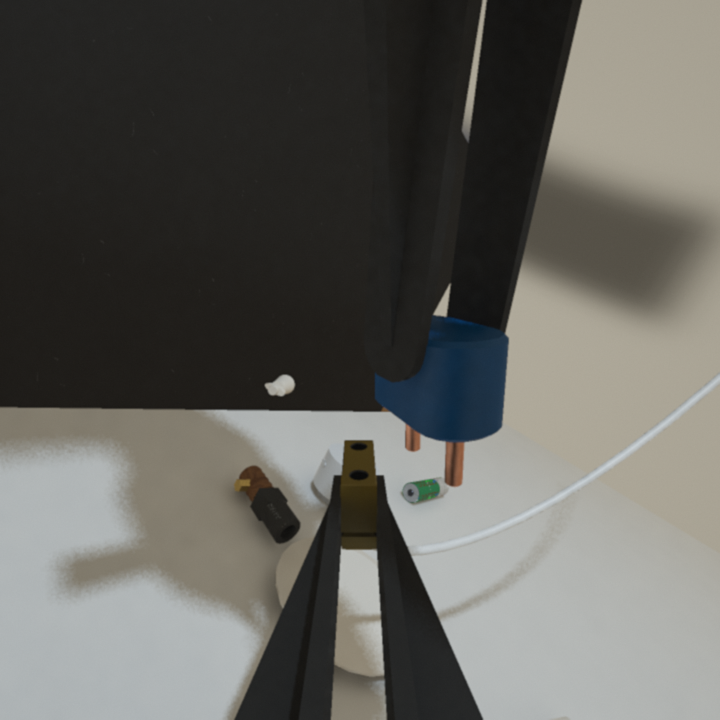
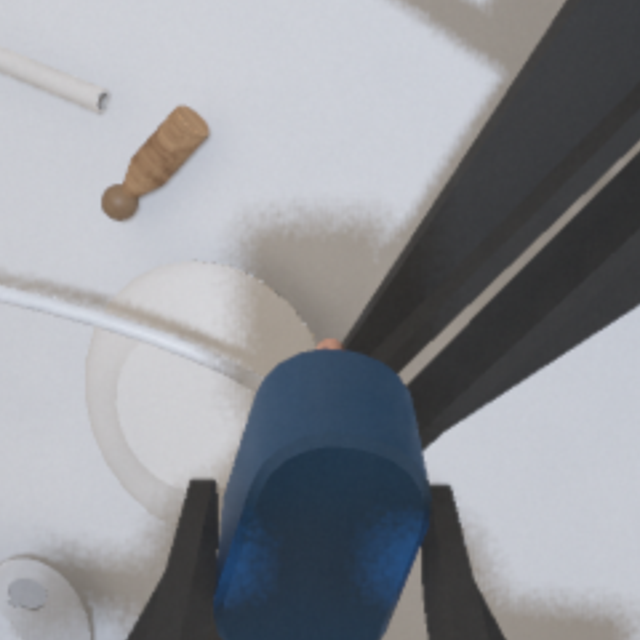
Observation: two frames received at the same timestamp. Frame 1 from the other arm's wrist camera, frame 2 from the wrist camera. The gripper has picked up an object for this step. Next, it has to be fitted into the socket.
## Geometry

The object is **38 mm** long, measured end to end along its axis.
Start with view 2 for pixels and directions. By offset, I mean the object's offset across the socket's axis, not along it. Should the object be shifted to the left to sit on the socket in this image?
Yes
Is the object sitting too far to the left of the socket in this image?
No
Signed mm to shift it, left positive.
1 mm
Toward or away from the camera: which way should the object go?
Away from the camera
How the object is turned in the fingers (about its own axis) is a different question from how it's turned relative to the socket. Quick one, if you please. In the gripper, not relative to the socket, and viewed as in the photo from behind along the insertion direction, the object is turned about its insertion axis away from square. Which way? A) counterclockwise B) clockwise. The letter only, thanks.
B
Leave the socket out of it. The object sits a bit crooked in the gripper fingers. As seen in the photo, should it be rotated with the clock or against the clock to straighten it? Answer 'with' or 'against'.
against
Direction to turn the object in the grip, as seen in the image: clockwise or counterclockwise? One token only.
counterclockwise
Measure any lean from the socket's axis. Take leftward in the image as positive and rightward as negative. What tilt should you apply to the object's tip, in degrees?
-2°
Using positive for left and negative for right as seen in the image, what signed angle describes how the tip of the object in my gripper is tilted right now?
2°
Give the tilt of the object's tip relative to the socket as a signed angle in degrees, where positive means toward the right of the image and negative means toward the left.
-2°
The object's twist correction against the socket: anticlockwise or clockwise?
The twist correction is clockwise.
